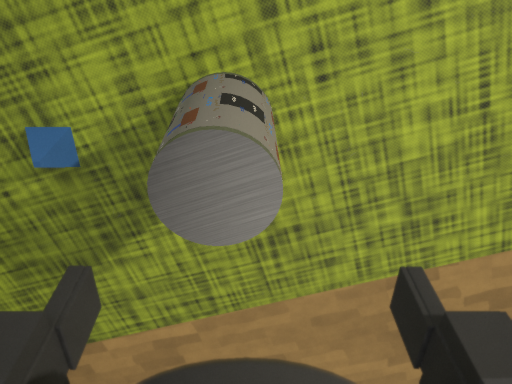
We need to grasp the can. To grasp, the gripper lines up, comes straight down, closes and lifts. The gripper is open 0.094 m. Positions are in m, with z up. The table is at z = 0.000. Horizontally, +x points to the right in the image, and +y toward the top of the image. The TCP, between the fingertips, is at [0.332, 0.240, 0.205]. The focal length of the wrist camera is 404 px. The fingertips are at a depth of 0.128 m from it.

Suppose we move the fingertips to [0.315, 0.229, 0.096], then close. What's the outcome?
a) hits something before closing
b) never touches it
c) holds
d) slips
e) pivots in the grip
c

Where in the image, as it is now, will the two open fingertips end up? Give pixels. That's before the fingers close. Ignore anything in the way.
[132, 161] and [300, 162]

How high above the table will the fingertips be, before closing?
0.096 m

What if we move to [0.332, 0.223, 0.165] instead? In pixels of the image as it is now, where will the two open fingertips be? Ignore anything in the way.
[135, 247] and [358, 248]

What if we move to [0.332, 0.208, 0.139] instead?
[153, 237] and [342, 238]
